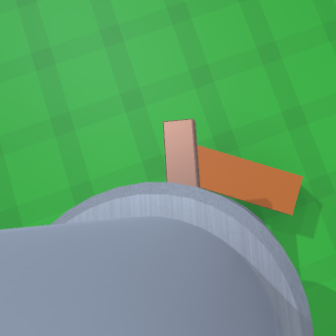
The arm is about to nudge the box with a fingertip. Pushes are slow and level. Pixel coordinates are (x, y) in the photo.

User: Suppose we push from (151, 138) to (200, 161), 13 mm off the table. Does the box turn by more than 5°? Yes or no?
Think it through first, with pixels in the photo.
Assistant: In the photo, it goes mostly right.
The center of mass is at (243, 181).
The push's line passes through the center of mass.
Pushing right, through the center of mass, slides it with almost no turn.
Answer: No
